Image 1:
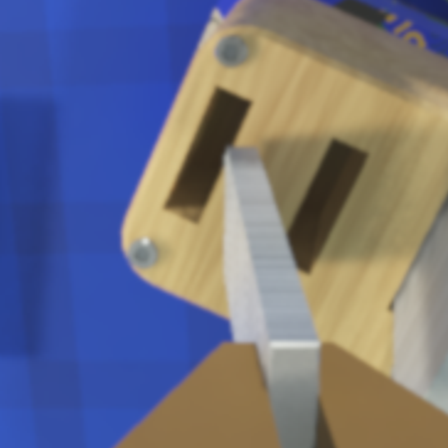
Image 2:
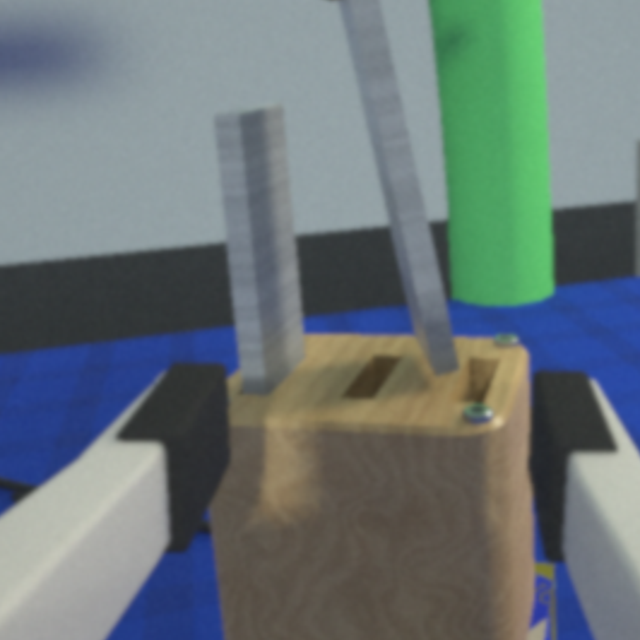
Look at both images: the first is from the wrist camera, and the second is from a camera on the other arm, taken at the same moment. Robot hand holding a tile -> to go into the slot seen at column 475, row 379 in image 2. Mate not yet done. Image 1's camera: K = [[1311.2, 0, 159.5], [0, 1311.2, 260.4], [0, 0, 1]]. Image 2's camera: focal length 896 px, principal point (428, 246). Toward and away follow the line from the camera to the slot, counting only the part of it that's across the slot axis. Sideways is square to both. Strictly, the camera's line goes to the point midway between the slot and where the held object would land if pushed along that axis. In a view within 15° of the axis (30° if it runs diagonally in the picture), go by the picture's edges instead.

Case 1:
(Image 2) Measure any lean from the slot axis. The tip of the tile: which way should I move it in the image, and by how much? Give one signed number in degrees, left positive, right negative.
9°
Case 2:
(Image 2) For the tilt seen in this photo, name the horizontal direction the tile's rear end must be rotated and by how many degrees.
Right, 9°
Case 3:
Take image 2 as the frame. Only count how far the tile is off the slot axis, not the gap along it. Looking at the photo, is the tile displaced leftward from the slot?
Yes
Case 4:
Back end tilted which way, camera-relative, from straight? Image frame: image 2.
Toward the camera.
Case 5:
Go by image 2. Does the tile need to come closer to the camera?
Yes.
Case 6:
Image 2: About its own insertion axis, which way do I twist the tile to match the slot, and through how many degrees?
Clockwise, through 23 degrees.
